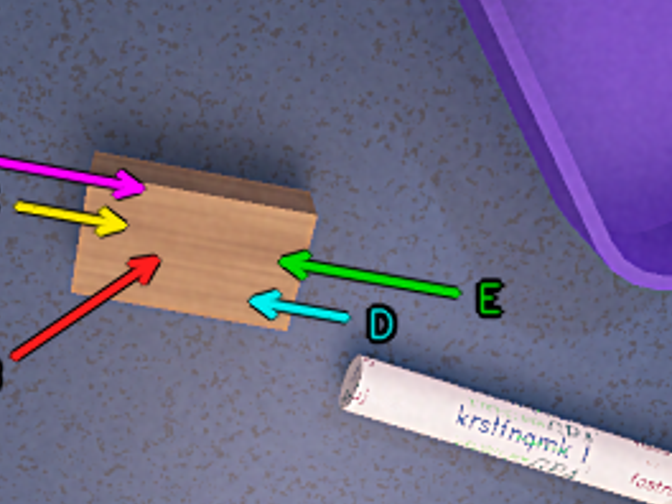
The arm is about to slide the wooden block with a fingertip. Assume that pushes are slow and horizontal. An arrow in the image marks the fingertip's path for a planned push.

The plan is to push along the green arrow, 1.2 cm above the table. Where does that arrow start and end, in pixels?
From (456, 293) to (284, 261)

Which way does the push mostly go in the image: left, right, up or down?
left

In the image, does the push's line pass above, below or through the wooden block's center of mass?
Through it

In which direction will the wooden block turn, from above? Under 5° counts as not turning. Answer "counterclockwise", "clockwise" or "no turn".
no turn
